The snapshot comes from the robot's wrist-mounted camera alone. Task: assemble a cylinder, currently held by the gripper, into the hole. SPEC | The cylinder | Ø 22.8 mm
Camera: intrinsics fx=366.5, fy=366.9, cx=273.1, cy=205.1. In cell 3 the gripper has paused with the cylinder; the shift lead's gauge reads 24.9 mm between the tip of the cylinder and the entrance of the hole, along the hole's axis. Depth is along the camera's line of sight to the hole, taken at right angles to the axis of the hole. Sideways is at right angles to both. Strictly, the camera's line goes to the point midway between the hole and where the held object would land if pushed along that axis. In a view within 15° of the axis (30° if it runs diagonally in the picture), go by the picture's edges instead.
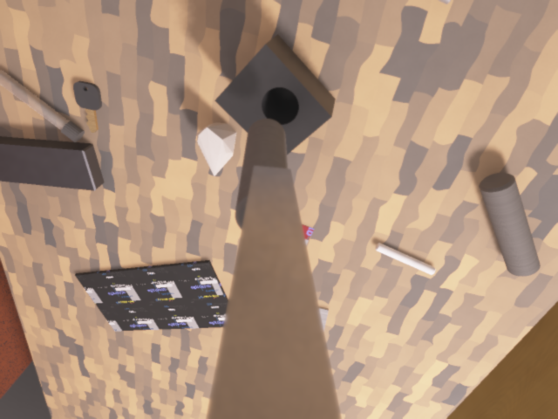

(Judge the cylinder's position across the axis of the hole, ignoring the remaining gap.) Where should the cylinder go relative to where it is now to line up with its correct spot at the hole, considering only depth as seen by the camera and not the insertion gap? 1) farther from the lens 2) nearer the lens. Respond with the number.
2
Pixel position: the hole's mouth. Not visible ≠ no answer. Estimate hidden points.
[280, 106]
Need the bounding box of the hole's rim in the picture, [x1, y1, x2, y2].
[261, 87, 298, 124]
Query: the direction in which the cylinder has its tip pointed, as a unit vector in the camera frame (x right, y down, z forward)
[0.00, -0.54, 0.84]
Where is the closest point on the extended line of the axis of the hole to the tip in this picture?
[272, 119]
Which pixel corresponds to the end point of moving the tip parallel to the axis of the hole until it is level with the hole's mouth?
[274, 121]
